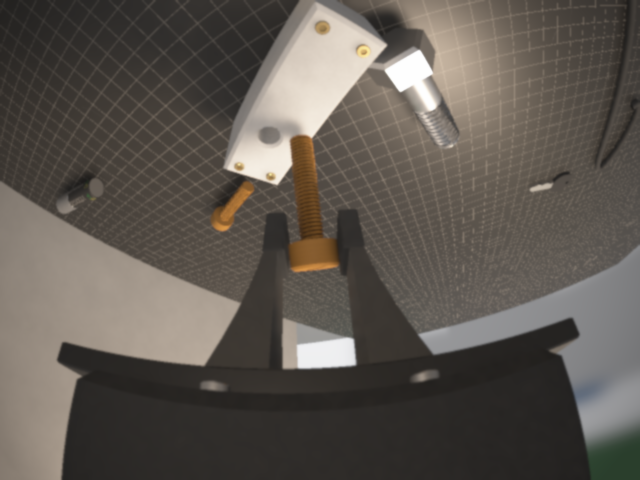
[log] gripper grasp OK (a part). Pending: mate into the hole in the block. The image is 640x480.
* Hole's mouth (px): (268, 137)
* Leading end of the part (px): (300, 139)
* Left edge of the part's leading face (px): (289, 140)
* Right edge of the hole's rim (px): (280, 137)
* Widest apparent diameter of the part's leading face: 22 px
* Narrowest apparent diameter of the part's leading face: 11 px
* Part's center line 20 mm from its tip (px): (306, 193)
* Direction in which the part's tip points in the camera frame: [-0.12, -0.97, 0.19]
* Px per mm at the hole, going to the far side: 2.1
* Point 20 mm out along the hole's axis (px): (265, 177)
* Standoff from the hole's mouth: 4.3 mm
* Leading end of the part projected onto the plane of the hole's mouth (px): (300, 132)
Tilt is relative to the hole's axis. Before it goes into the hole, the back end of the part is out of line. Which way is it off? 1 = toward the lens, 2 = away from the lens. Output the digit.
2
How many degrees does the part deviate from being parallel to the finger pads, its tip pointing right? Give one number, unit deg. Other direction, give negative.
-4
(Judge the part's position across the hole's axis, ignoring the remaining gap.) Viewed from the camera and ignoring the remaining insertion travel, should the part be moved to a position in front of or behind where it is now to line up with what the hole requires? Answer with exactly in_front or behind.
behind
